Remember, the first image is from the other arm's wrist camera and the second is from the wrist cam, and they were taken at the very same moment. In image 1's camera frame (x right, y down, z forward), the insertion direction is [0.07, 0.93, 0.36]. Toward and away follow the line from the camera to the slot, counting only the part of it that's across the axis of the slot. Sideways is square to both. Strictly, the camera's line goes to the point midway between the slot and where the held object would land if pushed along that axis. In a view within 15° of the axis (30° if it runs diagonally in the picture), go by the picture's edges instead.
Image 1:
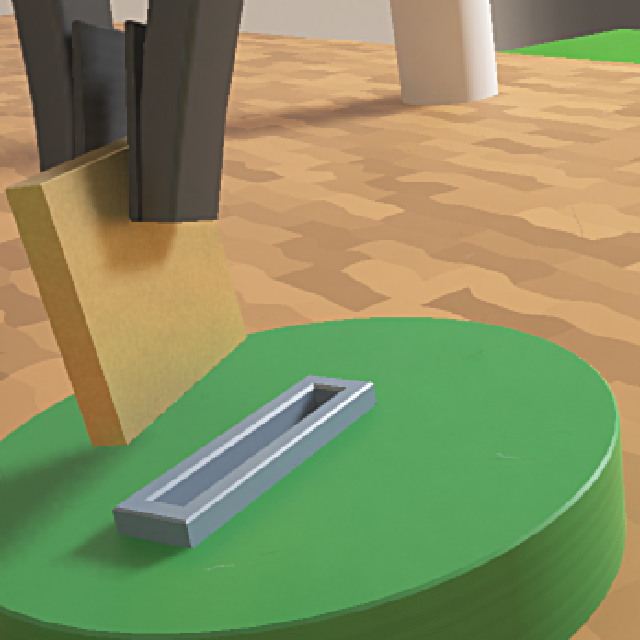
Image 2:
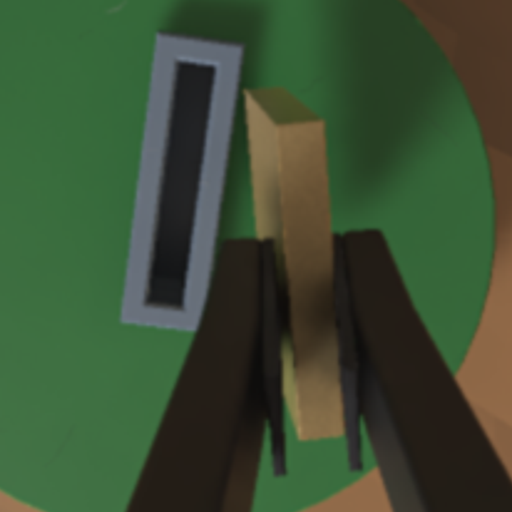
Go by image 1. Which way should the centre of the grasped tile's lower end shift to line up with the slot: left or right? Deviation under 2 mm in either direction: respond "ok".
right
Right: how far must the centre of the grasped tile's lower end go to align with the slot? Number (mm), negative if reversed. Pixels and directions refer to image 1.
10.1
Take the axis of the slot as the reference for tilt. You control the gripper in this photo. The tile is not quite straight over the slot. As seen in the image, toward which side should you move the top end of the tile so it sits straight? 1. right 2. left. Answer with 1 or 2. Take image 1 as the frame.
1
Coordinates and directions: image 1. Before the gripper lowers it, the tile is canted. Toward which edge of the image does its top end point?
Left
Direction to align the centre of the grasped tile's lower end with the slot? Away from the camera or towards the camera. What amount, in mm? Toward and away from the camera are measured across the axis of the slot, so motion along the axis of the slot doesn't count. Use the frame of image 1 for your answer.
towards, 11.3 mm
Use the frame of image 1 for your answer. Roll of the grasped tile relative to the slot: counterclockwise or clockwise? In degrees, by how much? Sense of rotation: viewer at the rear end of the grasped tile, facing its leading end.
counterclockwise, 13°
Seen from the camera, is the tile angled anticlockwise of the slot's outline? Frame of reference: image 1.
Yes
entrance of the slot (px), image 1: [255, 438]
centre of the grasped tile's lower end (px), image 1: [177, 387]
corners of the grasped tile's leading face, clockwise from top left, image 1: [92, 447], [218, 339], [247, 337], [127, 445]
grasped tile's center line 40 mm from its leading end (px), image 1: [106, 152]
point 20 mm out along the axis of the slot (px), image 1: [232, 324]
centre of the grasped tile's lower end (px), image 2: [273, 215]
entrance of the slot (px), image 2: [180, 187]
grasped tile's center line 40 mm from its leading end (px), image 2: [311, 285]
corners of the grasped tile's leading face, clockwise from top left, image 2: [245, 89], [282, 86], [300, 334], [265, 338]
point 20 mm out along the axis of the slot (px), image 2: [176, 216]
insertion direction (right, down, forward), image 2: [-0.06, -0.23, 0.97]
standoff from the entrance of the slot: 7.0 mm
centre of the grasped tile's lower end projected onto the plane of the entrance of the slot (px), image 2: [271, 205]
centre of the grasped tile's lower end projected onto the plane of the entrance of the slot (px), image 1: [186, 424]
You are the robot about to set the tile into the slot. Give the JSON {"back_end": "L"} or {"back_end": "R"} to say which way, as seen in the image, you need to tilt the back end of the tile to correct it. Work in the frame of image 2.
{"back_end": "L"}
